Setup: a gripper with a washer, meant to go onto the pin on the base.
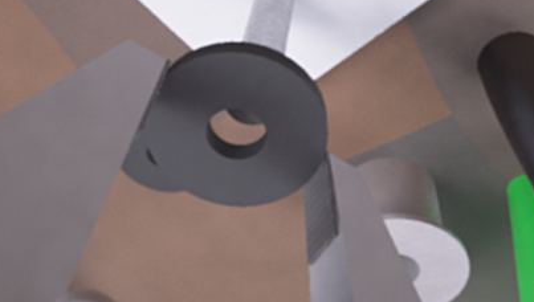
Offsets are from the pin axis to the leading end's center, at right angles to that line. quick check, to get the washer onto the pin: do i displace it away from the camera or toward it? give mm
toward the camera, 1.0 mm

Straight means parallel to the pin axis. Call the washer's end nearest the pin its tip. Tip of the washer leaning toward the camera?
No

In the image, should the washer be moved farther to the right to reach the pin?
Yes

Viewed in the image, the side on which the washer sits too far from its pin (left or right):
Left

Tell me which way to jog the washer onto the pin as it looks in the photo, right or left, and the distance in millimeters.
Right, 1.4 millimeters
